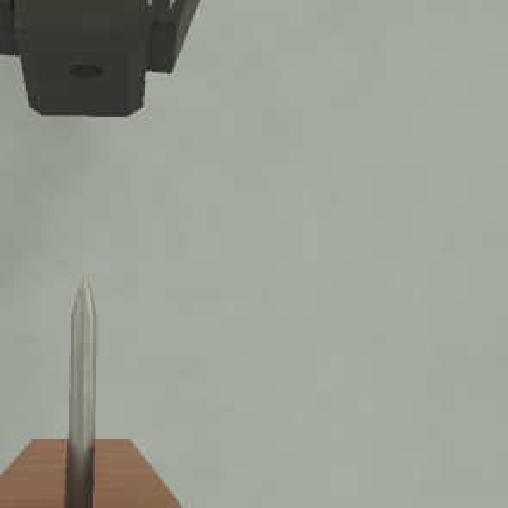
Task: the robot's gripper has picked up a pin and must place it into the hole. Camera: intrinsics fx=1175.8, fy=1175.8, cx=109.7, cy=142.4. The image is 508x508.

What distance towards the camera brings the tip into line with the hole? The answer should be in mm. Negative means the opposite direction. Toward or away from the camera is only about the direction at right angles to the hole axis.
4.8
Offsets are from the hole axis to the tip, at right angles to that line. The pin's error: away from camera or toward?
Away from the camera.
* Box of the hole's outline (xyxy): [68, 65, 103, 78]
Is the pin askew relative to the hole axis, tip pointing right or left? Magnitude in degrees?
0°
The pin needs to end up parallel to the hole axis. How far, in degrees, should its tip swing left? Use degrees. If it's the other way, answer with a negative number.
0
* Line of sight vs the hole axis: 68°
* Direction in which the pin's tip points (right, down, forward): [0.02, -1.00, 0.09]
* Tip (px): (85, 276)
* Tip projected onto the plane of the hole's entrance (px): (87, 86)
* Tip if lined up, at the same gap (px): (83, 267)
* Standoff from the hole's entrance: 24.4 mm
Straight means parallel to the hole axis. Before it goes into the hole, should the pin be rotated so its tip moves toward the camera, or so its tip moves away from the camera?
It should be rotated so its tip moves away from the camera.
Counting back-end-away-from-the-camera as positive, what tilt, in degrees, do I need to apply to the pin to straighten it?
-13 degrees
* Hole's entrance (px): (85, 71)
